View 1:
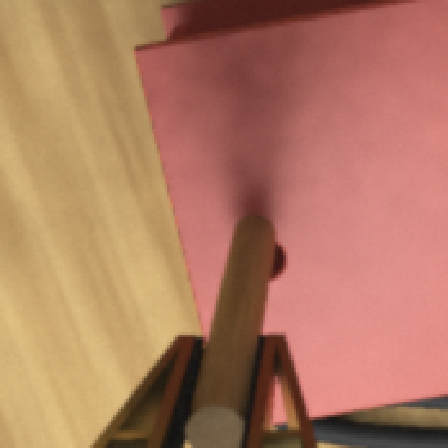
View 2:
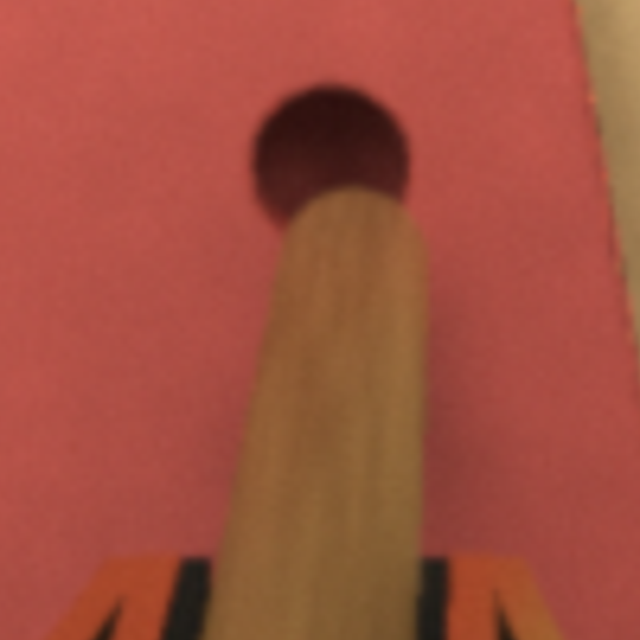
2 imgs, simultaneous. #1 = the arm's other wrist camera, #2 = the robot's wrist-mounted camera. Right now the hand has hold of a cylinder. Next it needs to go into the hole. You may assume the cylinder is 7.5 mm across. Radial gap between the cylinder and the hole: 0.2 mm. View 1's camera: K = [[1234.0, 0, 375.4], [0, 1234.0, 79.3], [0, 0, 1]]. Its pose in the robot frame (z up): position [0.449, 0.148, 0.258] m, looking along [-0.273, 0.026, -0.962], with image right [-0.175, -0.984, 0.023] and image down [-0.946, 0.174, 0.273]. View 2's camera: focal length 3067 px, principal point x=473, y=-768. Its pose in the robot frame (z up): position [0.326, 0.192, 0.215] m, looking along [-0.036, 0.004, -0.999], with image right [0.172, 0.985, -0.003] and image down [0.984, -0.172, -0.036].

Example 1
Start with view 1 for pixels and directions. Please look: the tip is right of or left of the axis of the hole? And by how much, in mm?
2.0 mm left

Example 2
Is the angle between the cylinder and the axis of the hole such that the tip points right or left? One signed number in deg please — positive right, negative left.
0

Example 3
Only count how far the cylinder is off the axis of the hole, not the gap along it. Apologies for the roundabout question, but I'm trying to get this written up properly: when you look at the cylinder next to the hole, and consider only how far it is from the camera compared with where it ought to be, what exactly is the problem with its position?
It's too close to the camera

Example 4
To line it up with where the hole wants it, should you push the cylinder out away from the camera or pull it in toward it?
Push out
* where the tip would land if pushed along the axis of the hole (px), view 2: x=353, y=264
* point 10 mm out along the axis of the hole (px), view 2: x=319, y=226
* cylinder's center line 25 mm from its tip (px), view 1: x=242, y=300
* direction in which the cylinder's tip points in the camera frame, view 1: [-0.02, -0.27, 0.96]
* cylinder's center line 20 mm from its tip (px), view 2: x=337, y=405
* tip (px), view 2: x=353, y=265
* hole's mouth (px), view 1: x=262, y=260
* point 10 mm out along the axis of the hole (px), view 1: x=258, y=285
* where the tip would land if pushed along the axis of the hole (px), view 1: x=255, y=234
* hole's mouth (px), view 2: x=329, y=168
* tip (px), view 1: x=254, y=235
